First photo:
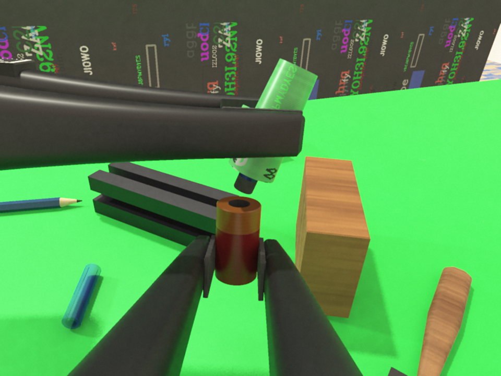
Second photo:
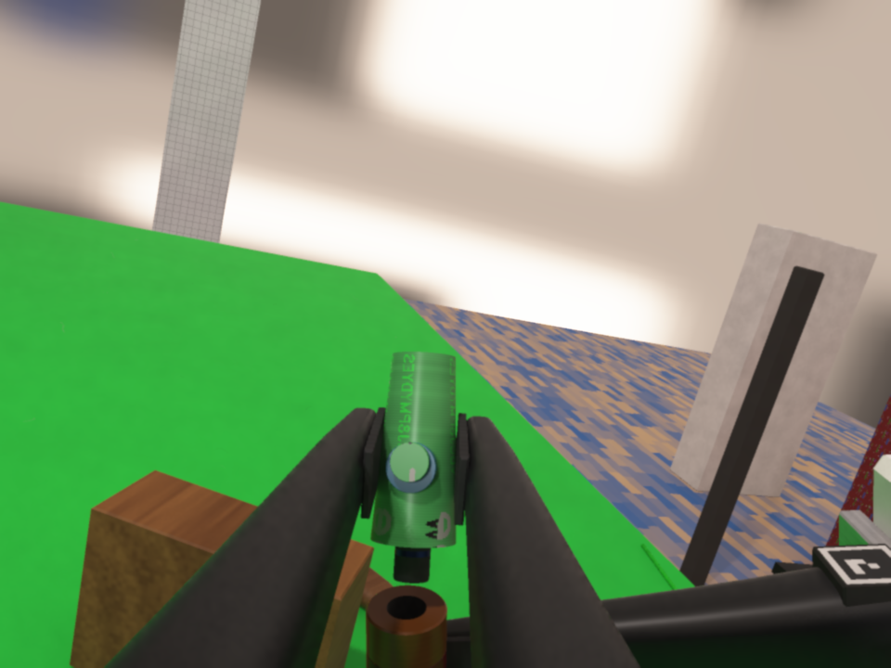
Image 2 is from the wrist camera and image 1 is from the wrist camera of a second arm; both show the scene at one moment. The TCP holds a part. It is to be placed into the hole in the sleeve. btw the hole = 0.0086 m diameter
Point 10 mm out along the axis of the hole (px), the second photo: [406, 565]
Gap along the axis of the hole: 6.0 mm
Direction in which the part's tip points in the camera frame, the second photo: [-0.05, 0.99, -0.15]
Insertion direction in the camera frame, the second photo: [-0.02, 0.98, 0.21]
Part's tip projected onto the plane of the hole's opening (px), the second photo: [410, 604]
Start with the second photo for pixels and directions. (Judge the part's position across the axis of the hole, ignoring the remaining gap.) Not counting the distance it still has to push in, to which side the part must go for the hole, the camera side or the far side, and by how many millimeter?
To the camera side, 0.9 mm.
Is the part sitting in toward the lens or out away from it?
out
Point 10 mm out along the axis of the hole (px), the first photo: [240, 178]
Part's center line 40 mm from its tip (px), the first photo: [288, 90]
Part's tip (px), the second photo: [411, 579]
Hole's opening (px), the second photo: [406, 607]
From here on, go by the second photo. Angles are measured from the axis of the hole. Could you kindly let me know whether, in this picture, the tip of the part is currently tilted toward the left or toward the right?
The tip is tilted toward the left.
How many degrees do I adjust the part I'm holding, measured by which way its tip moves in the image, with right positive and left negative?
3°
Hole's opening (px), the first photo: [239, 203]
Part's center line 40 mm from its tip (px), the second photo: [422, 393]
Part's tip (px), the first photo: [242, 189]
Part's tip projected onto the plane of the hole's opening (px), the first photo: [241, 204]
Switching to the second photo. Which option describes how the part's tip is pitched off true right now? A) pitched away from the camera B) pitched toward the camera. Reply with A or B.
B
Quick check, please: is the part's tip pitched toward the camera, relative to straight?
Yes
